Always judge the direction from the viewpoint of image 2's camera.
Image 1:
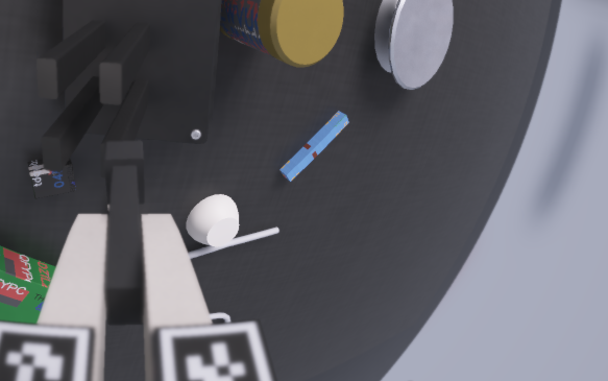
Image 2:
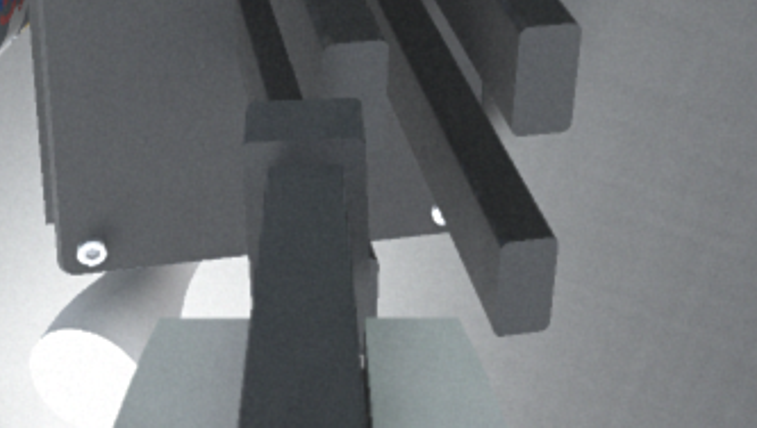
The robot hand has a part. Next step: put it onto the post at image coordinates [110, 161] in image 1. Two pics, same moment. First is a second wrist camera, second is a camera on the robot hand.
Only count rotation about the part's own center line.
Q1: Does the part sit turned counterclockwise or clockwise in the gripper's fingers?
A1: counterclockwise
